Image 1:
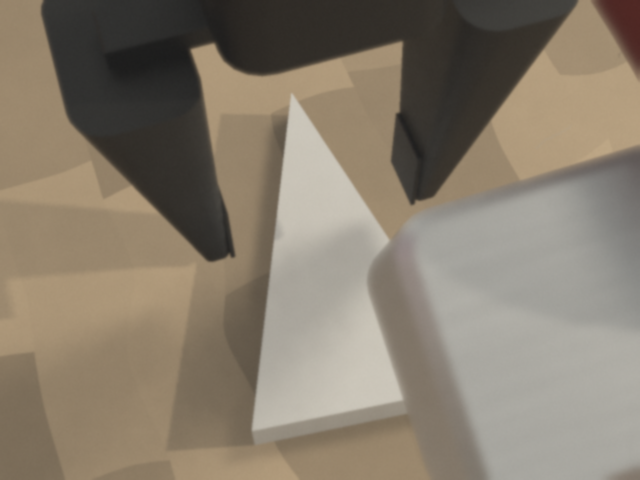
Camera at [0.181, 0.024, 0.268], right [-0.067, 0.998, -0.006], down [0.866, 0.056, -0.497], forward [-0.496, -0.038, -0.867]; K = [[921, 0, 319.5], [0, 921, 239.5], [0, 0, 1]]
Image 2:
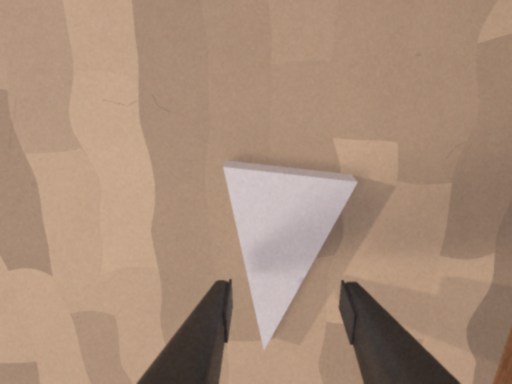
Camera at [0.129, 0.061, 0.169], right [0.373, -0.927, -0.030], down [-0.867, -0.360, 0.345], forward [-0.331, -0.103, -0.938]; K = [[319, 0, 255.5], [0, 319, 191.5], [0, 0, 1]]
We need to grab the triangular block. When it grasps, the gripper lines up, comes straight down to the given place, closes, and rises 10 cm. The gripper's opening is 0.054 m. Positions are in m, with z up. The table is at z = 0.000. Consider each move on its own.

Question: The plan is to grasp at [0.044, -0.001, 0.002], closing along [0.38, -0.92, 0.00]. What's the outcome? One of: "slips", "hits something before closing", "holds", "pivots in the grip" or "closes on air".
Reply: hits something before closing

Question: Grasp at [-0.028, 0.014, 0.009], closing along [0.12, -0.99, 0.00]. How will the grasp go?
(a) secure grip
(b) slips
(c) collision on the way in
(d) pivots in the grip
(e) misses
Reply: a

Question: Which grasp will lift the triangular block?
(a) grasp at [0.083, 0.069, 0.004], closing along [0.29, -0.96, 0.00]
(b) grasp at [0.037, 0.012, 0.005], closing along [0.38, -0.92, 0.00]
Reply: (b)
